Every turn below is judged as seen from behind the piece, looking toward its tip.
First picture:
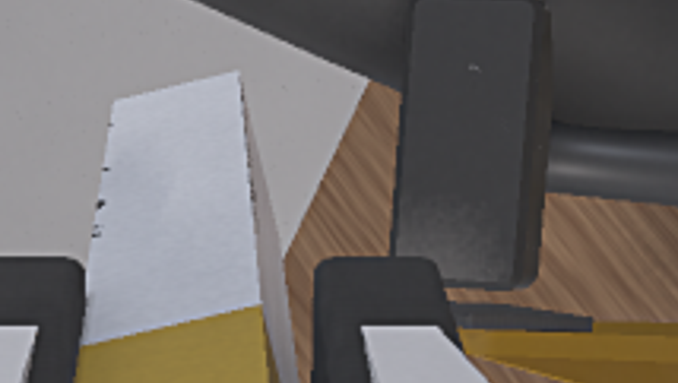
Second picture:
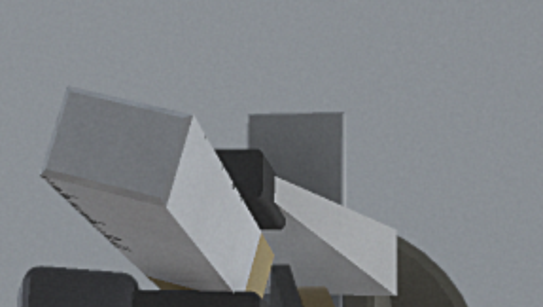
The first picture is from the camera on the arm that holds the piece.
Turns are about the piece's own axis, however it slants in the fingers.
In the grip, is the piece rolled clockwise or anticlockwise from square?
anticlockwise

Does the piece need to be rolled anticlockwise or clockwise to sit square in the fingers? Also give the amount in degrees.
clockwise, 14°
